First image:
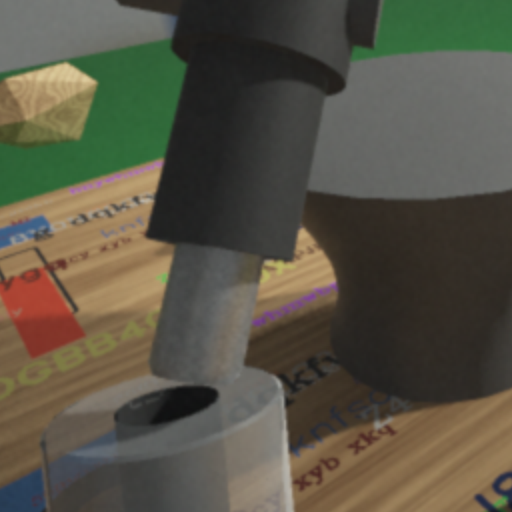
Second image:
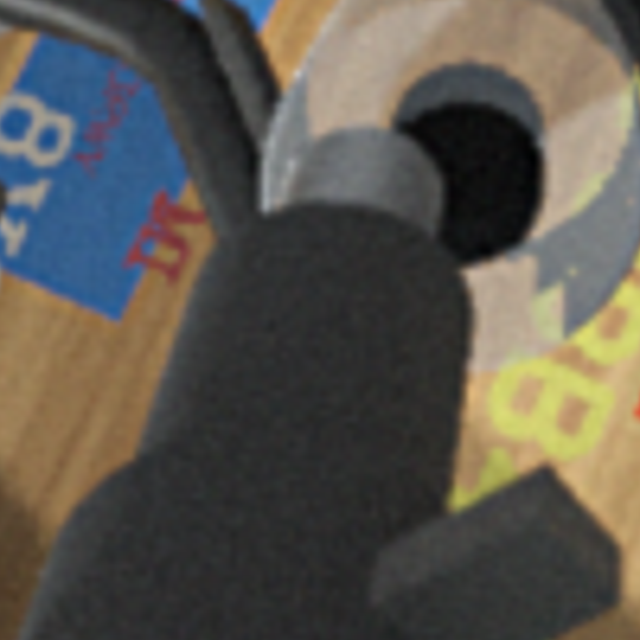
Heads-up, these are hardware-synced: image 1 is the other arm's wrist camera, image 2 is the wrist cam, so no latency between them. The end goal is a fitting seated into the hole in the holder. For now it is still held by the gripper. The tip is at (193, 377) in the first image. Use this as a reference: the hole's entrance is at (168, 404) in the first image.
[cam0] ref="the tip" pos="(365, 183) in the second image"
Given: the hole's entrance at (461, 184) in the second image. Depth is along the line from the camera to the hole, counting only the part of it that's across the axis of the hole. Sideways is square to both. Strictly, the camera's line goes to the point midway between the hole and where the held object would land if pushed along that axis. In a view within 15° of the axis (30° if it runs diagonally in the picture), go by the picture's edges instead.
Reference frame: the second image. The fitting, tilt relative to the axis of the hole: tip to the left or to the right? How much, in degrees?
4° right
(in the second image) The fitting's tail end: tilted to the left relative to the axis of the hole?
Yes
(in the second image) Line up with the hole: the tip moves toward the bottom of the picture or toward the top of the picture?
Down
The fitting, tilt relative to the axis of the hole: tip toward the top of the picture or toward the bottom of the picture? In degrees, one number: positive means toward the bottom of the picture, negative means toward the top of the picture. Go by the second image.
-20
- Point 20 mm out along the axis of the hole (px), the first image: (147, 200)
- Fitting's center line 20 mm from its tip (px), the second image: (306, 430)
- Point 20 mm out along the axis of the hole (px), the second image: (449, 285)
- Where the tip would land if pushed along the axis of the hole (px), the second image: (369, 168)
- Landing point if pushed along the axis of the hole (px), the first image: (196, 415)
